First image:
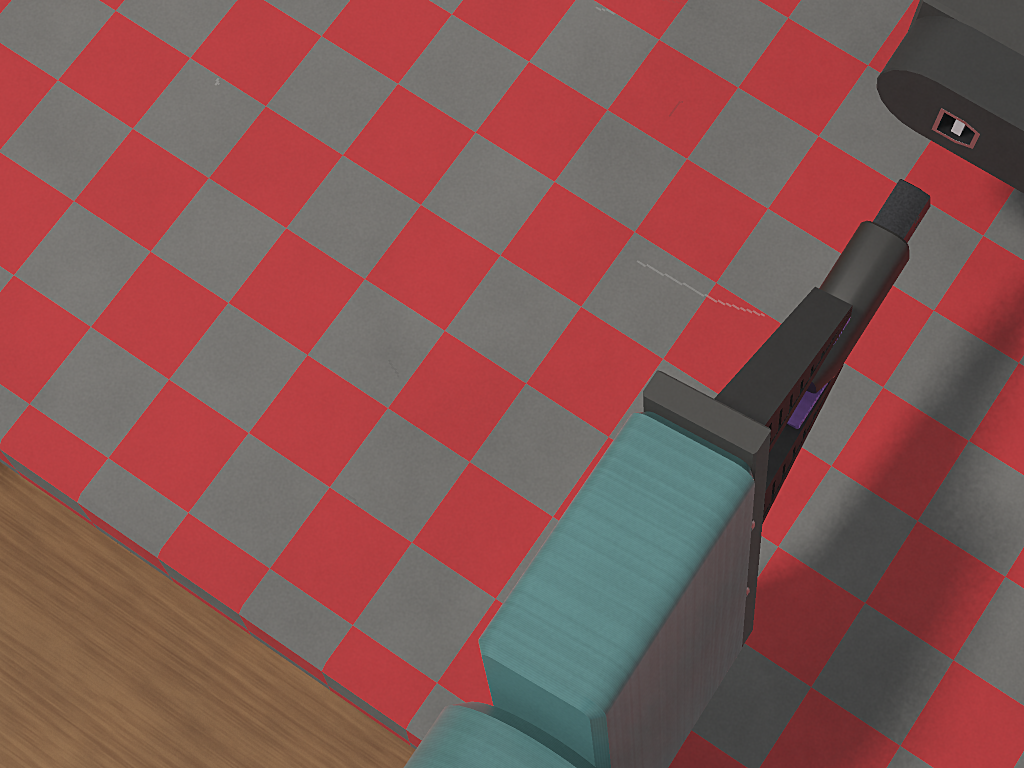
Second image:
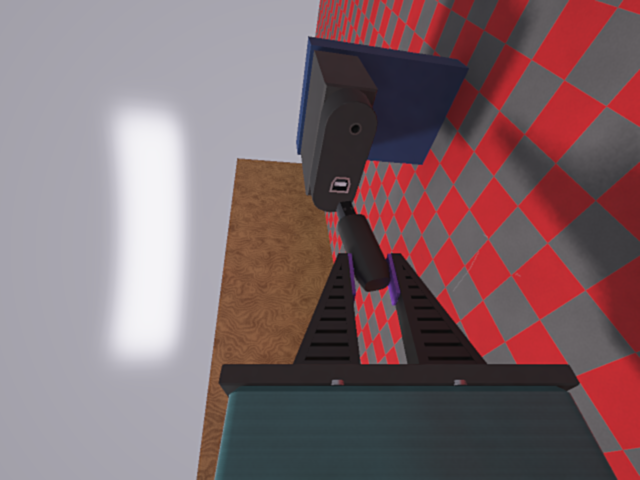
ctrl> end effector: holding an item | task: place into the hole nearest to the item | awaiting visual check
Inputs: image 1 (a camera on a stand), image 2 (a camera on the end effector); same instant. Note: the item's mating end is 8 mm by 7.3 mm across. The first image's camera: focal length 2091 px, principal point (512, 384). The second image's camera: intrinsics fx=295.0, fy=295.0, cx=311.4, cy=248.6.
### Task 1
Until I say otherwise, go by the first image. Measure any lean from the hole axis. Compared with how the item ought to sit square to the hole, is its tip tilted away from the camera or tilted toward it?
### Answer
Toward it
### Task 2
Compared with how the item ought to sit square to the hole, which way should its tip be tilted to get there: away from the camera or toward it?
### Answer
Away from the camera
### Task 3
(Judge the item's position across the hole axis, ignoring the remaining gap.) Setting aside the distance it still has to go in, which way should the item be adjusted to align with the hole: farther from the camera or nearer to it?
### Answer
Farther
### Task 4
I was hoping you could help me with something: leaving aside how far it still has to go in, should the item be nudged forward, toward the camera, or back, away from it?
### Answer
back
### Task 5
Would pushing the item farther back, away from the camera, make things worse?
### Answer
No
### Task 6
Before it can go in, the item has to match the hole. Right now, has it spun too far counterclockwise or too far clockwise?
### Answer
counterclockwise
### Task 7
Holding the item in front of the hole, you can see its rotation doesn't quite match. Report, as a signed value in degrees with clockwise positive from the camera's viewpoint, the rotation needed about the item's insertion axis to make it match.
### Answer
+8.4 degrees
